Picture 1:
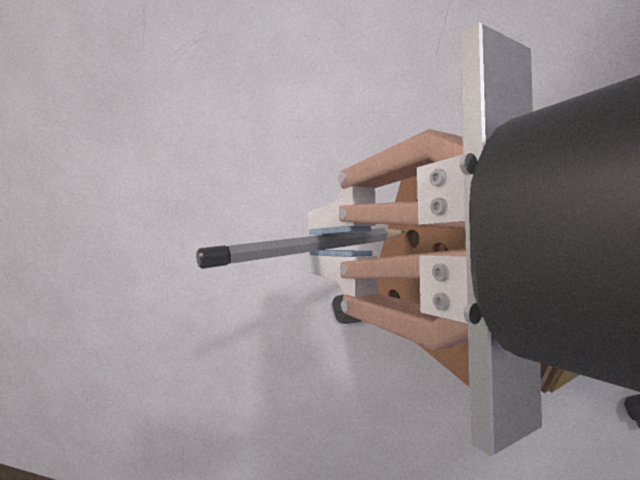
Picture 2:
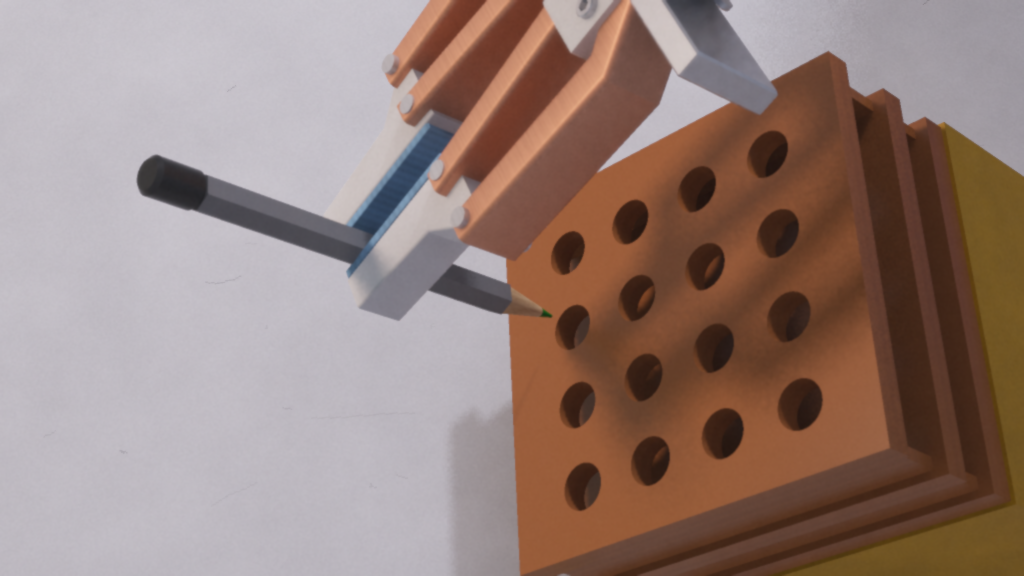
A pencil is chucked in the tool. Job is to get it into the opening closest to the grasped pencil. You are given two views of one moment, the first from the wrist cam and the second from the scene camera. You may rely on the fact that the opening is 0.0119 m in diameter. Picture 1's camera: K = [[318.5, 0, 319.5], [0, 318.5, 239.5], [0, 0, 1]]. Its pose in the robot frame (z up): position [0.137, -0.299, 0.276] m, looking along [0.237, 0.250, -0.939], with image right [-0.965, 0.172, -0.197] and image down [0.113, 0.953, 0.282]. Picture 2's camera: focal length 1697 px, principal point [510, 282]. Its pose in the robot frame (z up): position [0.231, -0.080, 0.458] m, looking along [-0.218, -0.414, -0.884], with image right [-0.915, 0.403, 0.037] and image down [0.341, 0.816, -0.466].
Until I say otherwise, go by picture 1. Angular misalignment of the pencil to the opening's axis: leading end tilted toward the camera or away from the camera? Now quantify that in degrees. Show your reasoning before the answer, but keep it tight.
If it were straight, the pencil would be seen about 42° from end-on
It's seen about 42° from end-on
Its tail end leans 42 - 42 = 0°
Answer: 0 degrees

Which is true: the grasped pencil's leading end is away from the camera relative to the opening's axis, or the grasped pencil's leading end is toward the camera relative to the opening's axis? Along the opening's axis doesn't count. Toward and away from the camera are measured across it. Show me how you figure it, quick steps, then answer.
Picture 1: leading end at [405, 231], opening at [411, 238]
Picture 2: leading end at [551, 316], opening at [572, 327]
Let g be the gap along the axis, d the offset away from picture 1's camera, and s the offset downward in picture 1
s ≈ -4.5 mm
In picture 1 it looks 3.9 mm out along the axis: 0.65 g + 0.76 d + 0.01 s = 3.9
In picture 2 it looks -0.5 mm across the axis (down is positive): 0.85 d + 0.52 s = -0.5
Solving: g = 3.5 mm, d = 2.2 mm
Answer: Away

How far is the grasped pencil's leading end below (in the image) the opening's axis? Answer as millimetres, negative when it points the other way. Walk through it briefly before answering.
Leading end at [405, 231], opening at [411, 238]
Gap along the axis ≈ 3.5 mm
Pushed straight in, it lands at [408, 231]
Its miss has a component of 7.3 px up in the image
Scale that way ≈ 1.61 px/mm
Offset = 7.3 / 1.61 = 4.5 mm
Answer: -4.5

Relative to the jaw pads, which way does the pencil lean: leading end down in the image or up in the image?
Up
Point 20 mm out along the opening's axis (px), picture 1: [388, 239]
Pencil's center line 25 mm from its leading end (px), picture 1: [375, 235]
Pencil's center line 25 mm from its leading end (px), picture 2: [482, 292]
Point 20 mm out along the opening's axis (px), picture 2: [516, 303]
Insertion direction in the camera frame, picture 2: [0.70, 0.31, 0.64]
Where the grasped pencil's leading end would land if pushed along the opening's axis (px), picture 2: [560, 320]
